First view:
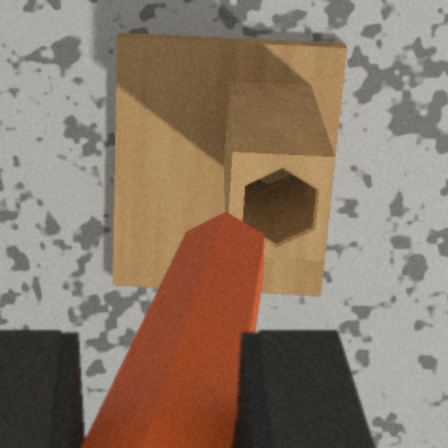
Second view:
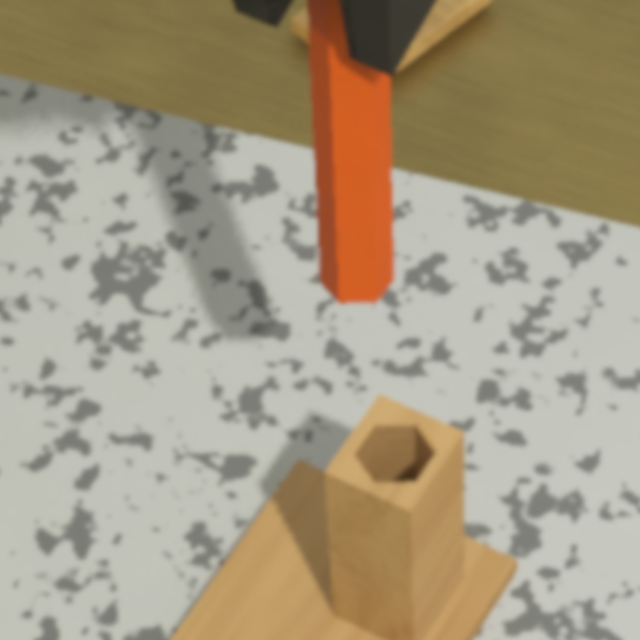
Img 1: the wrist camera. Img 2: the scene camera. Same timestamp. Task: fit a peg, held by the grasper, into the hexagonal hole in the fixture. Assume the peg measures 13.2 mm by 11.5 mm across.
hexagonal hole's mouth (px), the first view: (279, 207)
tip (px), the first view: (224, 255)
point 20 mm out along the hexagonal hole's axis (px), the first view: (286, 252)
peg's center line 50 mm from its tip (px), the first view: (187, 380)
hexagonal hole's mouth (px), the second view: (394, 451)
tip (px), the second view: (357, 282)
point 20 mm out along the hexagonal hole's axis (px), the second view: (392, 387)
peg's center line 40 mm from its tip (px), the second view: (351, 104)
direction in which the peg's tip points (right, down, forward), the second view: [0.02, 0.72, 0.69]
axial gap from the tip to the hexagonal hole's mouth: 36.7 mm
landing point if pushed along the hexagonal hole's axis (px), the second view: (362, 404)
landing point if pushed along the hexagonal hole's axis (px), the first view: (222, 170)
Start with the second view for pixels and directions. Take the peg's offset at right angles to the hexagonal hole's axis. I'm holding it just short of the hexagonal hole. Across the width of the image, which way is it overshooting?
To the left.
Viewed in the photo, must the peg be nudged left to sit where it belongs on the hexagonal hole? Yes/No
No
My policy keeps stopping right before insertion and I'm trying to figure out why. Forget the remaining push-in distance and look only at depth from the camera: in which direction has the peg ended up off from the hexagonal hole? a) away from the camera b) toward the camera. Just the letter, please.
a
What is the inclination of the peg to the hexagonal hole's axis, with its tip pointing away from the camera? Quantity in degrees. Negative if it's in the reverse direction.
-11
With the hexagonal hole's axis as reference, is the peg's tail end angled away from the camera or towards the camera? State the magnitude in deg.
away, 11°
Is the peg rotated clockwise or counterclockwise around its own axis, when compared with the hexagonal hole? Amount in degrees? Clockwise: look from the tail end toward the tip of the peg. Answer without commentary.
counterclockwise, 2°
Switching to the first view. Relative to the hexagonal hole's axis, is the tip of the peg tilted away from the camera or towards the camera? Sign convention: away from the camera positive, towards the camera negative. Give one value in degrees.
10
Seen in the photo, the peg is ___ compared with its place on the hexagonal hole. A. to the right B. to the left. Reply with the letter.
B
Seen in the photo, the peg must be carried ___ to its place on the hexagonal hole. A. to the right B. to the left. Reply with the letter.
A
